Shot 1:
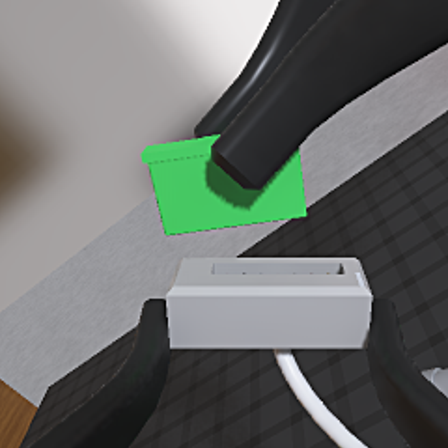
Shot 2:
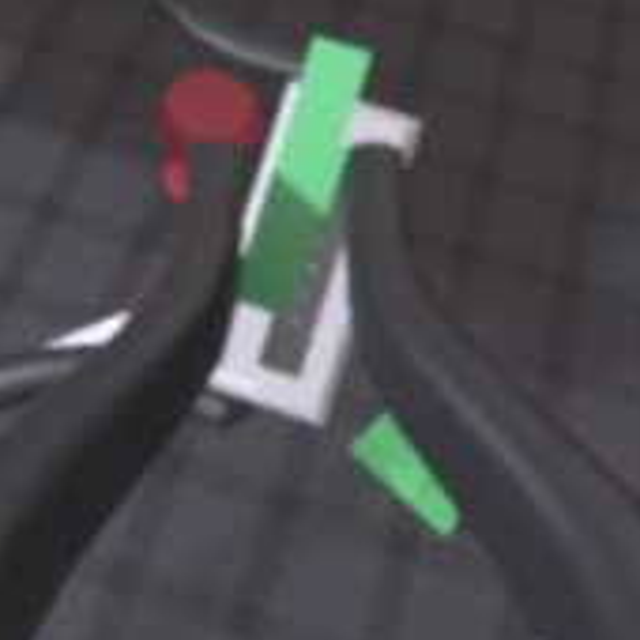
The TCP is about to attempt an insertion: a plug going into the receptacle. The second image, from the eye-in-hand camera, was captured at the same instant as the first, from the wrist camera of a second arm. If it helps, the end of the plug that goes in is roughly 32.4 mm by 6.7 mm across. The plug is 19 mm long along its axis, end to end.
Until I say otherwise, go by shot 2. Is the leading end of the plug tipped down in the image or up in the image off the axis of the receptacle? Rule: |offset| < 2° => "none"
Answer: Down
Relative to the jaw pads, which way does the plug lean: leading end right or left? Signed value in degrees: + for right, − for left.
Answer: -1
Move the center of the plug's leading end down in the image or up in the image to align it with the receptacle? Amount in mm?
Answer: Down, 11 mm
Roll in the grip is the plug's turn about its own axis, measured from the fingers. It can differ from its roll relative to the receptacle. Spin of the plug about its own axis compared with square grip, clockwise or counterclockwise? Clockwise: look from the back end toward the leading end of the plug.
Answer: Clockwise
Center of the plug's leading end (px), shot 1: (236, 221)
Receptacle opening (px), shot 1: (277, 268)
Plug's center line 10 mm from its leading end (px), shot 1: (228, 179)
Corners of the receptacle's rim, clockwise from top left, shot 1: (213, 262), (341, 262), (345, 274), (210, 274)
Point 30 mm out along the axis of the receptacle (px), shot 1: (278, 147)
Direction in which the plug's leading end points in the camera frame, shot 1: [0.14, 0.87, 0.46]
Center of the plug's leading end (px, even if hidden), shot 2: (298, 195)
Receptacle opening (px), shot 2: (312, 268)
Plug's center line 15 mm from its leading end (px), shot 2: (300, 179)
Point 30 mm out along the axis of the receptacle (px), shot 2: (316, 285)
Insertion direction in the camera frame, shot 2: [0.05, 0.05, 1.00]
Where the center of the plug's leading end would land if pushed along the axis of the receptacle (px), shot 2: (298, 195)
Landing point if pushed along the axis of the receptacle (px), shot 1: (237, 277)
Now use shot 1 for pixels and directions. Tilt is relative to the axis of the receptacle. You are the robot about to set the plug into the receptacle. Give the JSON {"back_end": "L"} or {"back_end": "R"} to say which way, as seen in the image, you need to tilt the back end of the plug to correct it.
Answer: {"back_end": "R"}
